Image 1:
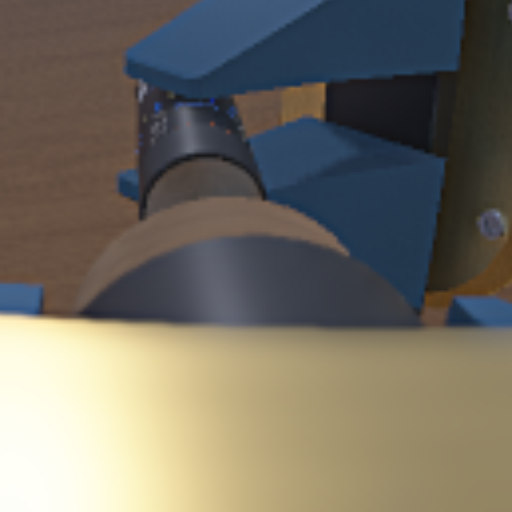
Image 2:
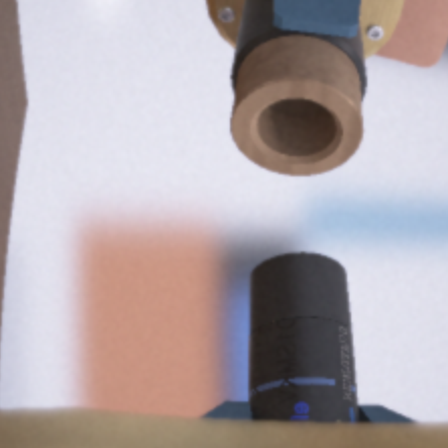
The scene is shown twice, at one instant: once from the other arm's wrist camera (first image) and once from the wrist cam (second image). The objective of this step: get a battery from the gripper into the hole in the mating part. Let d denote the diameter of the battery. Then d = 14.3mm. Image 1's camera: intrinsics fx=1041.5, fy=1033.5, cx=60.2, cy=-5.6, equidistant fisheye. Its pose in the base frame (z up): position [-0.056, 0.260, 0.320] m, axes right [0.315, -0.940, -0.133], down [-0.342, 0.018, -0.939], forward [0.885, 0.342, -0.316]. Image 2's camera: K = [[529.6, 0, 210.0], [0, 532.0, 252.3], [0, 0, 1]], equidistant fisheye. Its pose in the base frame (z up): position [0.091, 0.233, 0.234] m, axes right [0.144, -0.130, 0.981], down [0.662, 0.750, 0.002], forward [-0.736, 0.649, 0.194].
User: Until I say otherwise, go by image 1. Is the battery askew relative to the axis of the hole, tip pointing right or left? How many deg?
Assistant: 2.3 degrees left
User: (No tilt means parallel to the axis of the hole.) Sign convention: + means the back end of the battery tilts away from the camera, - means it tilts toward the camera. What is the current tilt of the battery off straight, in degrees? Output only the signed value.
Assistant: -5.3
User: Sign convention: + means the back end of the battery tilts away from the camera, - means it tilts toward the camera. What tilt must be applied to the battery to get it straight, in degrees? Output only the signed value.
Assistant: +5.3
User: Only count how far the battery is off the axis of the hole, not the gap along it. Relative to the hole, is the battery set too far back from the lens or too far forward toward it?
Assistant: Too far forward toward the lens, 1 mm.
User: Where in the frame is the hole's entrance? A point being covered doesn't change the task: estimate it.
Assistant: (221, 340)
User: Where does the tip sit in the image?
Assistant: (204, 213)
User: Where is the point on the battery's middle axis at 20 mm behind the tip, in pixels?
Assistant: (193, 153)
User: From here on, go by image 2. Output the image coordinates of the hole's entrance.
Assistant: (296, 132)
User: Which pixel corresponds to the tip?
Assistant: (297, 277)
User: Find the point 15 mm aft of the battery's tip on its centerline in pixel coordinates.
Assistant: (302, 374)
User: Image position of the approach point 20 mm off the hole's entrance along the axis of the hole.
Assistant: (291, 220)
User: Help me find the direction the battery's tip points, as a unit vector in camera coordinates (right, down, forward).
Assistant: [0.04, -0.83, 0.55]
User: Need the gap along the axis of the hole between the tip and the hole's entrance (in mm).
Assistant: 31
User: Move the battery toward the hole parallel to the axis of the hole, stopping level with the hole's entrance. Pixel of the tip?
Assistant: (305, 129)
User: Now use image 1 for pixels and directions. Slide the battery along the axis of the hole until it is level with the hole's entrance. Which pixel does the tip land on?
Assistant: (236, 324)
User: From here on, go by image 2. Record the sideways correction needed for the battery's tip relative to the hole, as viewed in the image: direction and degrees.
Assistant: Right, 5.8°
